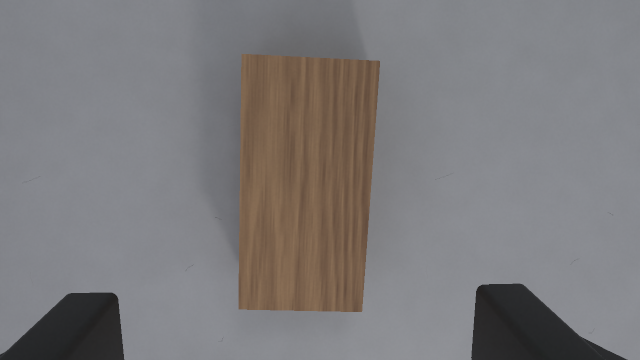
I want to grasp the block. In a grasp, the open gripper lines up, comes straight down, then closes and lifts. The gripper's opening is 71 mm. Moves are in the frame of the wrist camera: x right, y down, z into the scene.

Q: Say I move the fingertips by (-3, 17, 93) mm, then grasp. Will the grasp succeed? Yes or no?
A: Yes

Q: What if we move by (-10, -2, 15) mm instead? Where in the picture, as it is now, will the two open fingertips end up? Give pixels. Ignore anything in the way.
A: (105, 303) and (409, 297)

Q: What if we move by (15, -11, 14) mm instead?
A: (214, 265) and (516, 259)

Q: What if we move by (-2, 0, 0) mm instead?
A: (111, 332) and (462, 324)
